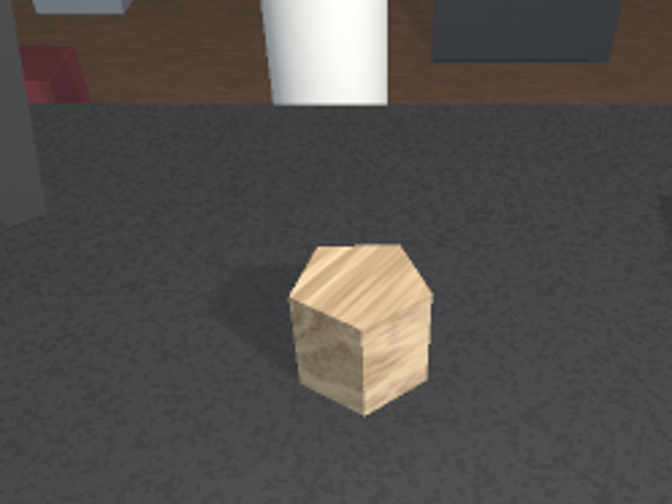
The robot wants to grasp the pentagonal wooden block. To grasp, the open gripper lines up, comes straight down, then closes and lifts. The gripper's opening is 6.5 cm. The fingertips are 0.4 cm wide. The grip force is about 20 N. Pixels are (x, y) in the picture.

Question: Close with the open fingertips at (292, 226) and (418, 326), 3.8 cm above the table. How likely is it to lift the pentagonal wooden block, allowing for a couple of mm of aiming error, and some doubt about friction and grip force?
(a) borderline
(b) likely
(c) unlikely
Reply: a
